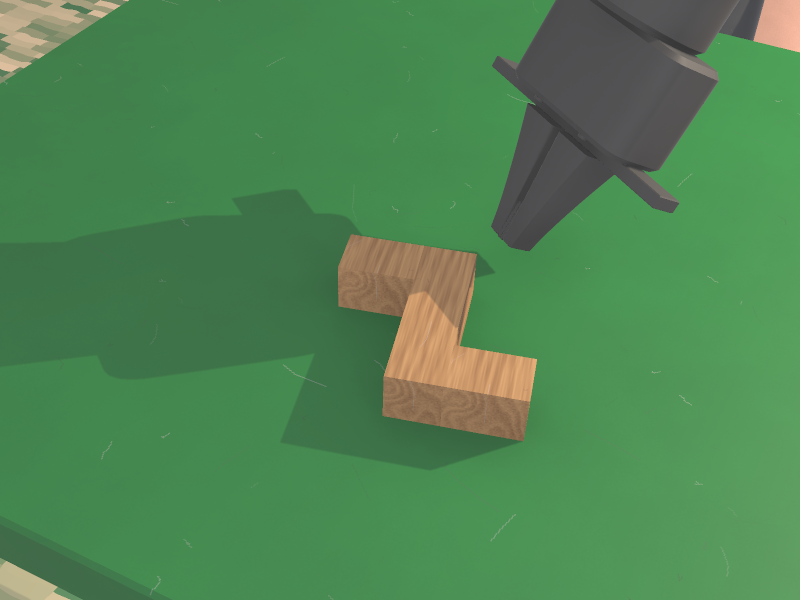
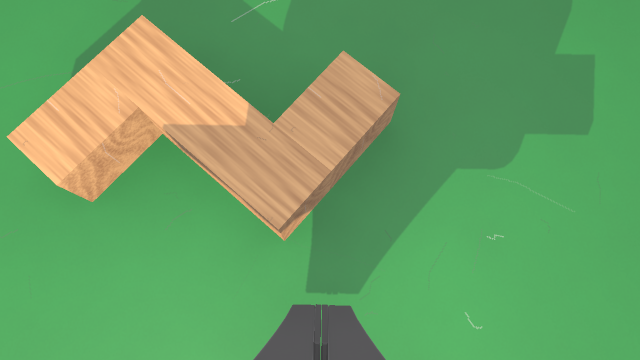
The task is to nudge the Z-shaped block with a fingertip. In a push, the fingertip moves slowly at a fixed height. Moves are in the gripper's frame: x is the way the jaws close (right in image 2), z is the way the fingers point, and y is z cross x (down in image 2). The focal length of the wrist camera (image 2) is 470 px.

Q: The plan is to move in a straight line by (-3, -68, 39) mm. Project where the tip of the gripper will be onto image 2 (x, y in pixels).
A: (316, 85)

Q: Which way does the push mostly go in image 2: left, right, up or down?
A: up

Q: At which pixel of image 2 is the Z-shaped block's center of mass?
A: (213, 128)

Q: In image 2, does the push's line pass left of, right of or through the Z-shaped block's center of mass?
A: Right of it

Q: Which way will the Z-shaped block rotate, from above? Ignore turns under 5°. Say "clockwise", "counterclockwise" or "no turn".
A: counterclockwise

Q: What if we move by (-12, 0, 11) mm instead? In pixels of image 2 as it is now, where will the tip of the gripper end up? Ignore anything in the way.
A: (283, 305)

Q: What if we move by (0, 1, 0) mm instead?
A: (321, 325)

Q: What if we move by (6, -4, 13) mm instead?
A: (340, 290)
